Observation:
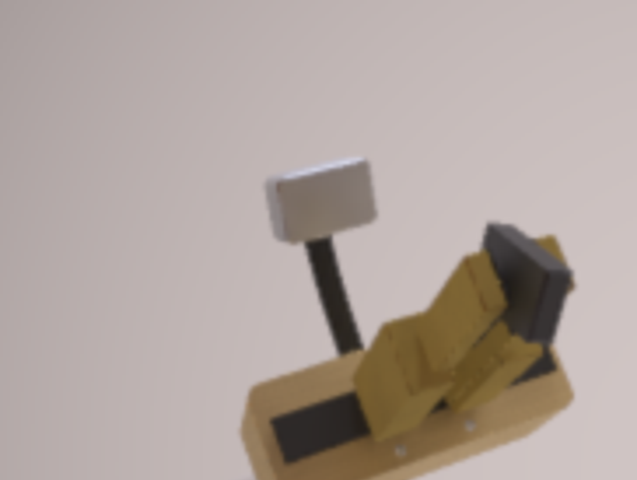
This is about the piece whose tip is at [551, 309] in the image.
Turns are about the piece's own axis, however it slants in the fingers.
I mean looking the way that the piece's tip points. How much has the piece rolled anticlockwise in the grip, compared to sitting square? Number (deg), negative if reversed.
16
